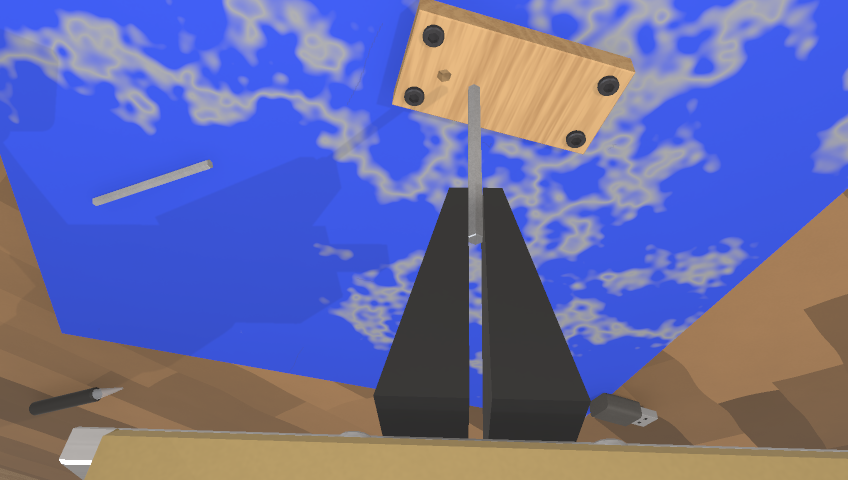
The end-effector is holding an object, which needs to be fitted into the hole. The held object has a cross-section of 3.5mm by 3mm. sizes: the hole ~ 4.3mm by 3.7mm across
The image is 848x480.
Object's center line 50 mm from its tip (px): (475, 226)
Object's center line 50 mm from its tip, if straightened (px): (475, 226)
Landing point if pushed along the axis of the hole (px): (473, 67)
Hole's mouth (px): (444, 75)
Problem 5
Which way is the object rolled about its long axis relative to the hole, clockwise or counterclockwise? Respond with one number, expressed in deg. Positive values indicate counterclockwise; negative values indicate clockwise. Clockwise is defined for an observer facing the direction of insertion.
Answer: 18
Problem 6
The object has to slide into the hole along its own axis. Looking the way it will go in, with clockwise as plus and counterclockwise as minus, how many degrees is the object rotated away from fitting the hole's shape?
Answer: -18°
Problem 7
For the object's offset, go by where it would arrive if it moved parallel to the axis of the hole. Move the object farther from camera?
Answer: Yes
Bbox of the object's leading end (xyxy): [468, 83, 479, 94]
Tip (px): (473, 89)
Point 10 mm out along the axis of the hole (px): (443, 96)
